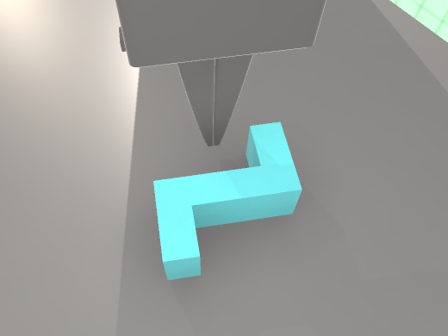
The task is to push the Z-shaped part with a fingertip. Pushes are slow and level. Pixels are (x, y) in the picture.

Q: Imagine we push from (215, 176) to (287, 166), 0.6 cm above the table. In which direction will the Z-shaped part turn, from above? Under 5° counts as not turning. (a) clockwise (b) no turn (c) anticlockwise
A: a
